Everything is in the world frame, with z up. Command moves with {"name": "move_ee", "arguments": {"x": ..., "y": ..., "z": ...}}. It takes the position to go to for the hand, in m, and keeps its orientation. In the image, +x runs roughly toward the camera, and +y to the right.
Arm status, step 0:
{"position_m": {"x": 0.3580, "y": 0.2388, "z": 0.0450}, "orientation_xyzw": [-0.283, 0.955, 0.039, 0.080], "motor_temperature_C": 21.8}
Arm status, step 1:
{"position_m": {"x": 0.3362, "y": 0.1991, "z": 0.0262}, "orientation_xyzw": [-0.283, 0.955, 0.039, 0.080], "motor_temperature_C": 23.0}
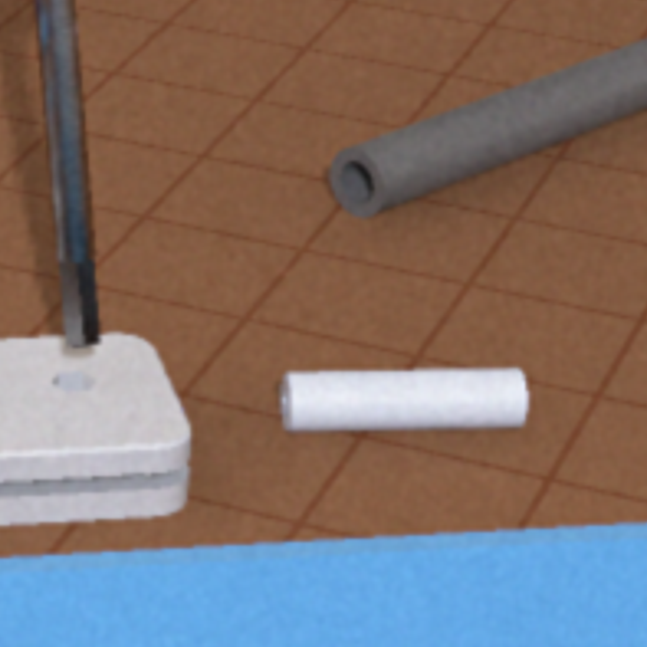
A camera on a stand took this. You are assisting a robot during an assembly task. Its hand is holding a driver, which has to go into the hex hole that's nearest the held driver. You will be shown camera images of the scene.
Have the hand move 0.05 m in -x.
{"name": "move_ee", "arguments": {"x": 0.2862, "y": 0.1991, "z": 0.0262}}

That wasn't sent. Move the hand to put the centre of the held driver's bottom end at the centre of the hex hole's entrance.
{"name": "move_ee", "arguments": {"x": 0.3338, "y": 0.1983, "z": 0.0201}}

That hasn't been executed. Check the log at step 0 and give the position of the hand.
{"x": 0.3580, "y": 0.2388, "z": 0.0450}

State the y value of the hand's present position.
0.1991 m
